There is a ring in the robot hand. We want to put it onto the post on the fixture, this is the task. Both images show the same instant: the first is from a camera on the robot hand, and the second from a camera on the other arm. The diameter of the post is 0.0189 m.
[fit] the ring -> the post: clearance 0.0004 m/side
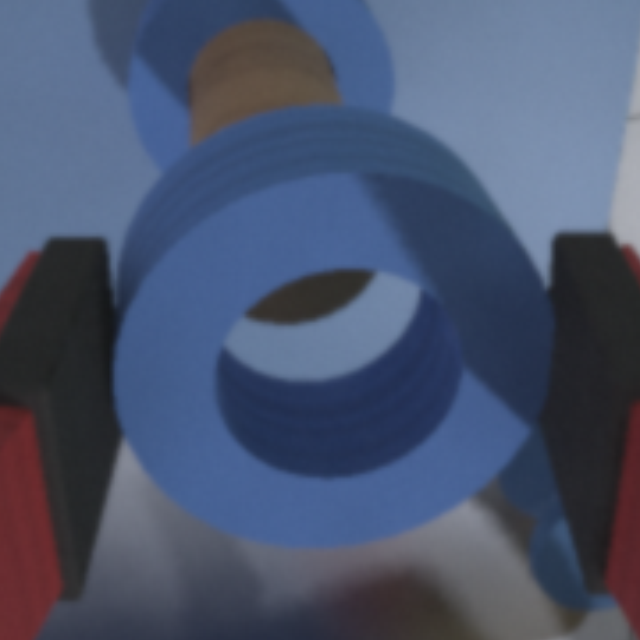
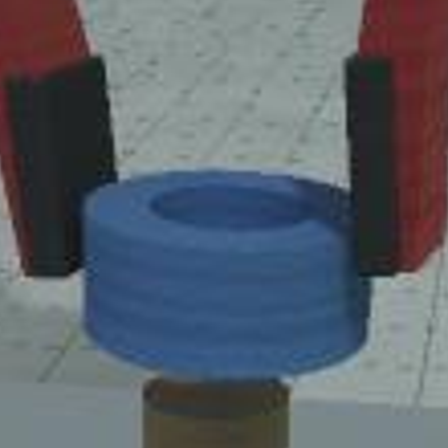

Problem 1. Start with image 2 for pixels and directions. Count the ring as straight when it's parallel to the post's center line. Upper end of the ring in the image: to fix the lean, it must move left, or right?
left

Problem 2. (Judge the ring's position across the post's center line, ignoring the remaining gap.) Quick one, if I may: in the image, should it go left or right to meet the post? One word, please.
left

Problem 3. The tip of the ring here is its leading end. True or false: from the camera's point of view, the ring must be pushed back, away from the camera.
True
